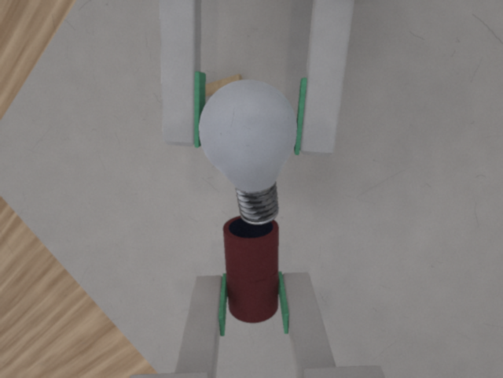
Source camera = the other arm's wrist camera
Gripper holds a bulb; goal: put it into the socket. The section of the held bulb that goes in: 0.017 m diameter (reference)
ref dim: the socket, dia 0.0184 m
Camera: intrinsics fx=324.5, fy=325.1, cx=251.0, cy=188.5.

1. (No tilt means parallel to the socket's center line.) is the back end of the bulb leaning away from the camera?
no

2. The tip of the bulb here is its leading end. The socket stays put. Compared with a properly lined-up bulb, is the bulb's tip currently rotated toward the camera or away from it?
The tip is rotated 12° away from the camera.

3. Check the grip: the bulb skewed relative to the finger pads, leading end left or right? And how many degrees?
Right, 9°

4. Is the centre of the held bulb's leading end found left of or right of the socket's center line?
Right

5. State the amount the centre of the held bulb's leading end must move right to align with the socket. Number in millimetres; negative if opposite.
-4

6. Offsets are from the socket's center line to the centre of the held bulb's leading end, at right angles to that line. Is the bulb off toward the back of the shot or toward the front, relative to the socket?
Toward the back

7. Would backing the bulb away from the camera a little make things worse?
Yes

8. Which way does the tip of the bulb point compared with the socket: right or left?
Right

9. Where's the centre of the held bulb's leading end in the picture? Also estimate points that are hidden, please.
(259, 212)

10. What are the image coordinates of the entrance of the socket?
(250, 226)

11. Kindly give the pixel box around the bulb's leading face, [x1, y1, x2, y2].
[241, 202, 277, 224]

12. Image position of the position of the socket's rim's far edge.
(250, 216)

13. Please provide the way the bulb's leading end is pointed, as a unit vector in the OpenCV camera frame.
[0.12, 0.82, 0.56]

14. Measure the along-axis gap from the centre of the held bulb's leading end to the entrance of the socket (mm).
3 mm

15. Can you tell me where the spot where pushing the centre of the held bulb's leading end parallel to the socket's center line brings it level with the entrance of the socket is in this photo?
(259, 218)

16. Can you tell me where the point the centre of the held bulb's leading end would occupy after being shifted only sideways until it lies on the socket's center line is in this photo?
(250, 220)

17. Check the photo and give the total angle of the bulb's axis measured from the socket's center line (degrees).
13°
